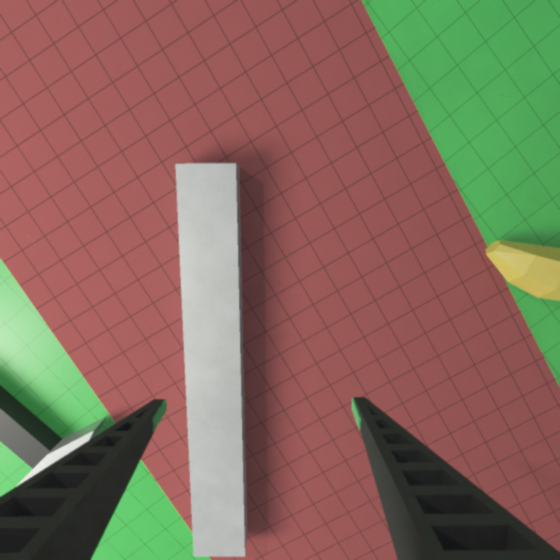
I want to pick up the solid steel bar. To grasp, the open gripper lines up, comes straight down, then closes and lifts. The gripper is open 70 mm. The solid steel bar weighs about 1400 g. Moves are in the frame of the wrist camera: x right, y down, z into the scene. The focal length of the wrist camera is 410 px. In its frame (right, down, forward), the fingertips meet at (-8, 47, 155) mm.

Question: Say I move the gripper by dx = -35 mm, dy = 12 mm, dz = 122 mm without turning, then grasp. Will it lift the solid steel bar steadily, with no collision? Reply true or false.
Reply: true

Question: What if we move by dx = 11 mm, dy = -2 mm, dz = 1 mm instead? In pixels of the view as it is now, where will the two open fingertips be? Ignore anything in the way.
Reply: (196, 397) and (380, 395)

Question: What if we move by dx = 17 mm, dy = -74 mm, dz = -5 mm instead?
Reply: (209, 207) and (400, 203)

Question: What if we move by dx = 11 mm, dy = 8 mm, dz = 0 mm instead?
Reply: (195, 424) and (380, 422)

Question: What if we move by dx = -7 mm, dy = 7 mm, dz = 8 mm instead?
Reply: (154, 416) and (330, 414)
